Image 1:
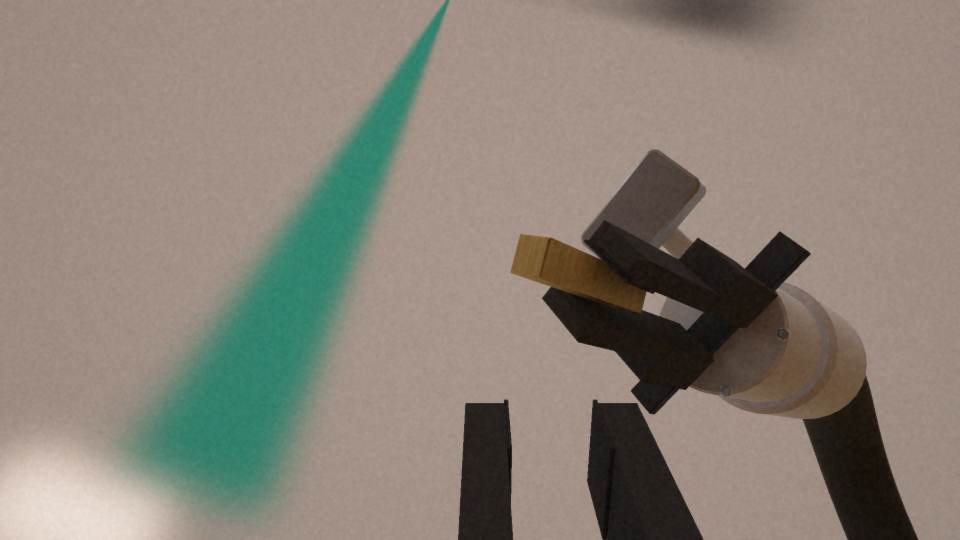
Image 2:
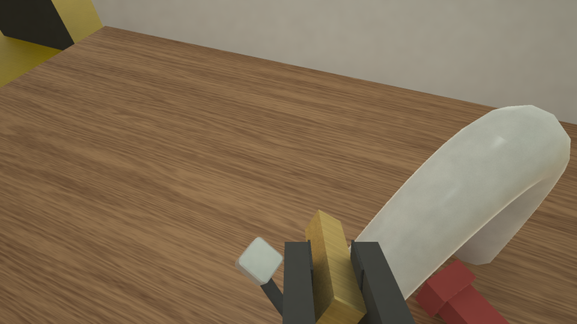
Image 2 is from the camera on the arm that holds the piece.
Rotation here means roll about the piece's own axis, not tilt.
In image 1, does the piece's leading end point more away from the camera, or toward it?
toward
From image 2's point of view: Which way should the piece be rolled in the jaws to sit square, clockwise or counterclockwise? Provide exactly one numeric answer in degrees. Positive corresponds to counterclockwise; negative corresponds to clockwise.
31
